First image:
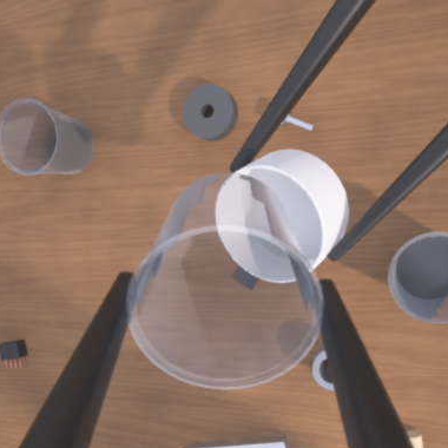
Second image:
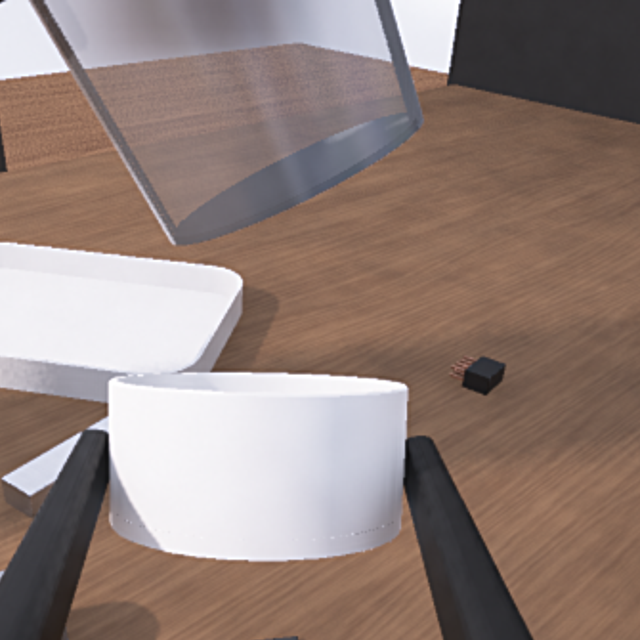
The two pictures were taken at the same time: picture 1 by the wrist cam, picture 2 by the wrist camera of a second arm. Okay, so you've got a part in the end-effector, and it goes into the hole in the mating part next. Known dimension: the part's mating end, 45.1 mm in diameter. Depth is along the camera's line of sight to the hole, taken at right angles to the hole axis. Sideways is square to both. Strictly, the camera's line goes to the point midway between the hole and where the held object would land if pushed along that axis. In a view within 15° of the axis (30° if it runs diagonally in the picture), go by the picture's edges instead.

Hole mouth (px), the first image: [266, 227]
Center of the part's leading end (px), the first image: [227, 231]
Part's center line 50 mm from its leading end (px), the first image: [225, 305]
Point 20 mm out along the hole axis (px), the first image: [242, 245]
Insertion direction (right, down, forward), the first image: [0.54, -0.45, 0.71]
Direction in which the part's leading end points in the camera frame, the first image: [0.02, -0.51, 0.86]
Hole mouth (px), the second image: [258, 381]
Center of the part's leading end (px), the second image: [292, 179]
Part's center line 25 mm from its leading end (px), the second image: [225, 23]
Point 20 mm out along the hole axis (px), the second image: [260, 271]
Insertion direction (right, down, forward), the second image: [-0.02, 0.99, 0.16]
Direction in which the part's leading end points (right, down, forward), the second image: [0.42, 0.80, 0.42]
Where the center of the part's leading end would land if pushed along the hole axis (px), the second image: [287, 386]
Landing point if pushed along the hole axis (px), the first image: [271, 201]
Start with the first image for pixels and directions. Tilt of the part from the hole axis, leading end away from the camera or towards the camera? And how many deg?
Away, 25°
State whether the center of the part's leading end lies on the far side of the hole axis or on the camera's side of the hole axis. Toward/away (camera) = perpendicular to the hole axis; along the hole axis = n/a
Camera's side
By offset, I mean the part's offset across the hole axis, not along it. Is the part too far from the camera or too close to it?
Too close to the camera, by 10 mm.
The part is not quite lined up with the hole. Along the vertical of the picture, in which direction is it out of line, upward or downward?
Upward
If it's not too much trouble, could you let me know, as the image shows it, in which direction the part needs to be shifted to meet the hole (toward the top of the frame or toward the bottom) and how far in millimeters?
Toward the bottom of the frame, 8 mm
